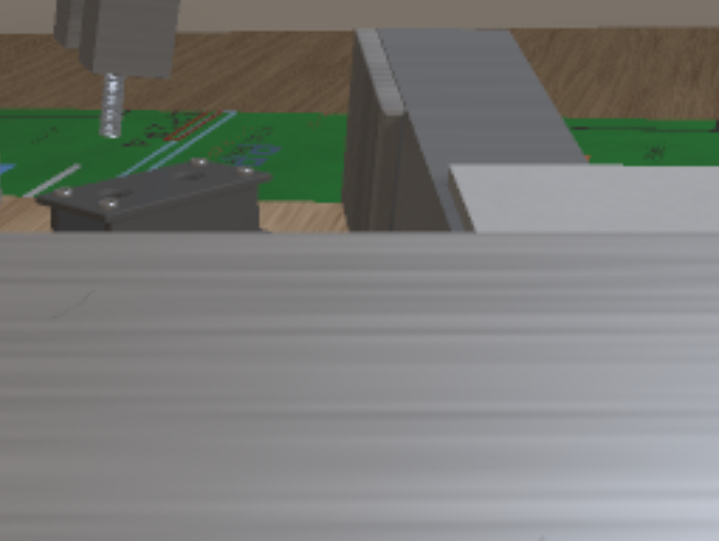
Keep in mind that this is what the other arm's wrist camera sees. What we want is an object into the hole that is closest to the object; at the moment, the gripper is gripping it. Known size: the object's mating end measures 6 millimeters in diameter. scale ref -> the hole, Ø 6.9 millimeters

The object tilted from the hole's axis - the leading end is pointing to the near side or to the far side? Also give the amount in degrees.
Hard to tell from this view: somewhere between 18 degrees to the near side and 13 degrees to the far side. I'd look again from closer, or from another side.
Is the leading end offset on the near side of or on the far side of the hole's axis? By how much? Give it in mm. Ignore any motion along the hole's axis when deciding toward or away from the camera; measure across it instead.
Unclear from this view: probably between 5.0 mm to the near side and 9.0 mm to the far side. A closer look or another angle would help.
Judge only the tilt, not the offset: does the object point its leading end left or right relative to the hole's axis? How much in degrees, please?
left, 7 degrees
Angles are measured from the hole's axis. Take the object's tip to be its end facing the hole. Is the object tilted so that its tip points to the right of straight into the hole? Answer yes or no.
no
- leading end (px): (109, 134)
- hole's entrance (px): (115, 192)
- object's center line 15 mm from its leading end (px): (114, 80)
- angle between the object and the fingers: 2 degrees
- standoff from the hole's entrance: 15.5 mm
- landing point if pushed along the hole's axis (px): (112, 190)
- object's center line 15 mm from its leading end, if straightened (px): (107, 79)
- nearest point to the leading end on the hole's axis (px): (113, 136)
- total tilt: 8 degrees
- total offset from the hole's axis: 2.9 mm
